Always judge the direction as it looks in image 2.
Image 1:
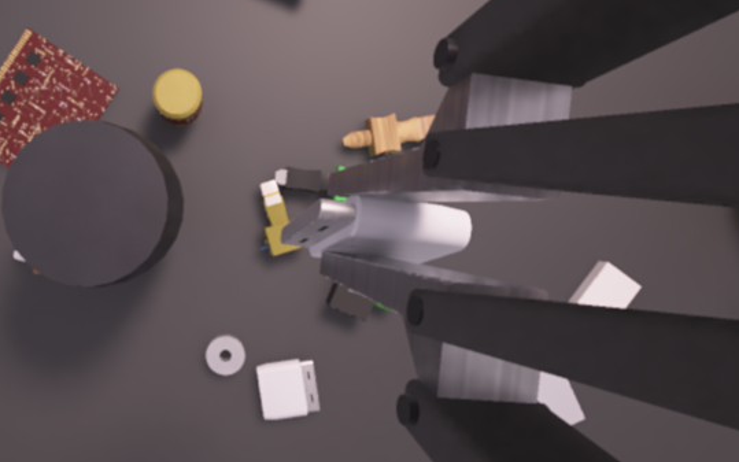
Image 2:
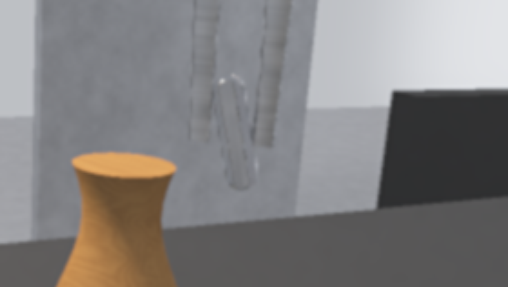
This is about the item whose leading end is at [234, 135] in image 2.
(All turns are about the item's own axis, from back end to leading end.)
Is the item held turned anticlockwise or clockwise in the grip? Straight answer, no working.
anticlockwise
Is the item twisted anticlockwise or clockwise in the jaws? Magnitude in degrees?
15° anticlockwise
